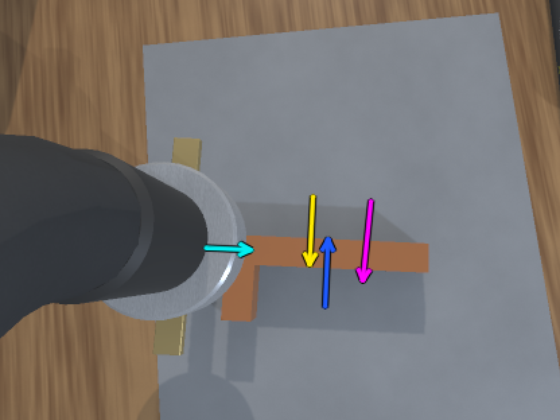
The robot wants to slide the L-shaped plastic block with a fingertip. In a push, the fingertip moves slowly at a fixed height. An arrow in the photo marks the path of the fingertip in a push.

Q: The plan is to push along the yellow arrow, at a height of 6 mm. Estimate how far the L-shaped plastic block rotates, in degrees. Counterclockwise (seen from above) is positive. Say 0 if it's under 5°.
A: 0

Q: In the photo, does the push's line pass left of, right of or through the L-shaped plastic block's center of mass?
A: Through it

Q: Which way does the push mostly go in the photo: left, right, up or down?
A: down

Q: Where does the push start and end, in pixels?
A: From (313, 196) to (309, 264)
